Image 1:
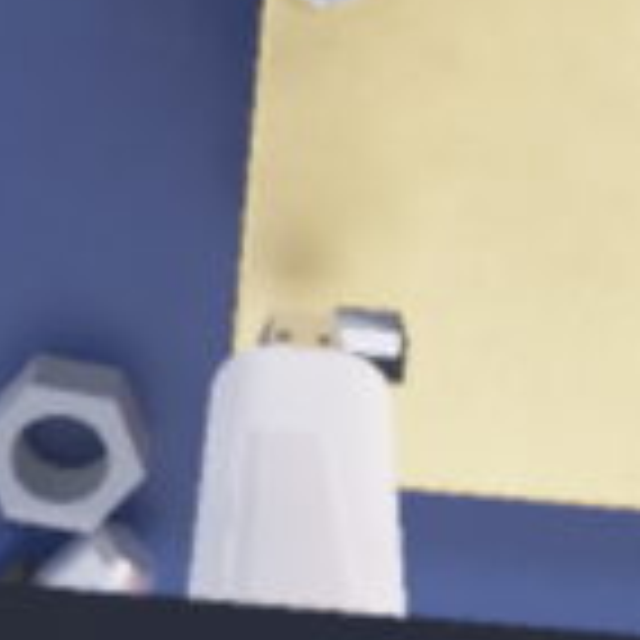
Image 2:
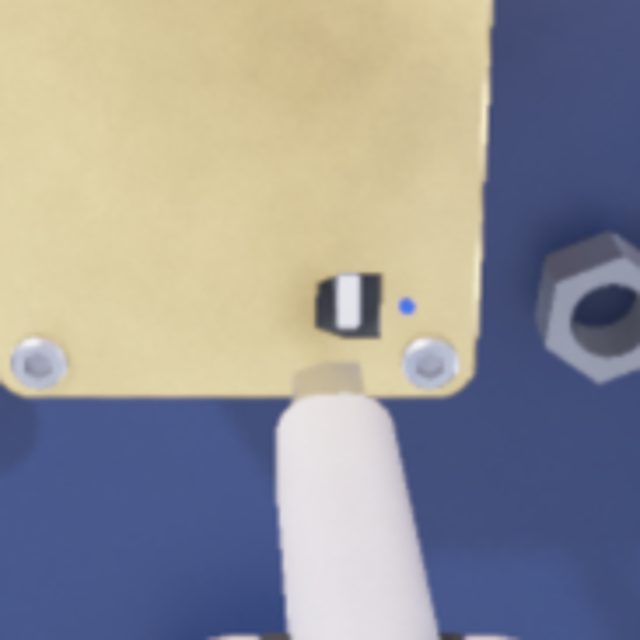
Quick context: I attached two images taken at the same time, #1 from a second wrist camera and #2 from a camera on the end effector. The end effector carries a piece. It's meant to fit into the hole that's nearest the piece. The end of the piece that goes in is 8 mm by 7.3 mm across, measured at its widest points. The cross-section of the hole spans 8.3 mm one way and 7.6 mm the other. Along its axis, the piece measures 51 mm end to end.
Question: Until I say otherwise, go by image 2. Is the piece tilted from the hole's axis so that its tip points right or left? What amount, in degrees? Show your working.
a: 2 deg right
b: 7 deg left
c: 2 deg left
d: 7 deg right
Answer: Tip at [325, 394]
30 mm back along its center line: [350, 565]
If it were straight, that would be at [337, 565]
The difference has a component of 13.1 px right
At about 11.02 px/mm, that's 13.1 / 11.02 = 1.2 mm
Its tail end leans asin(1.2 / 30) = 2° that way, so its tip points left
Answer: c
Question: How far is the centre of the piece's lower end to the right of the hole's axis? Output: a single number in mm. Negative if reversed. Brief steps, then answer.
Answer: Tip at [325, 394], hole at [348, 305]
Gap along the axis ≈ 8.7 mm
Pushed straight in, it lands at [323, 354]
Its miss has a component of 29.8 px left
Scale that way ≈ 8.75 px/mm
Offset = 29.8 / 8.75 = 3.4 mm
Answer: -3.4
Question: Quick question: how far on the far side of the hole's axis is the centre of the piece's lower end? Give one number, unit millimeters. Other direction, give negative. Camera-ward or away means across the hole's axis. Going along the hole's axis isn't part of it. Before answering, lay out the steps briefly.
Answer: Image 2: tip at [325, 394], hole at [348, 305]
Image 1: tip at [300, 348], hole at [364, 345]
Let g be the gap along the axis, d the offset away from image 2's camera, and s the offset to the right in image 2
s ≈ -3.4 mm
In image 2 it looks 9.2 mm out along the axis: 0.46 g + 0.89 d + 0.02 s = 9.2
In image 1 it looks -5.7 mm across the axis (right is positive): -1.0 d - 0.07 s = -5.7
Solving: g = 8.7 mm, d = 5.9 mm
Answer: 5.9
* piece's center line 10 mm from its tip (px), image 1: [299, 399]
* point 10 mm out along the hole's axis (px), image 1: [367, 389]
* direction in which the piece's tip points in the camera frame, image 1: [0.00, -0.37, 0.93]
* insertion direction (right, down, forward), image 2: [0.00, -0.30, 0.95]
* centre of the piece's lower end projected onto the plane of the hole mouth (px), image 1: [301, 311]
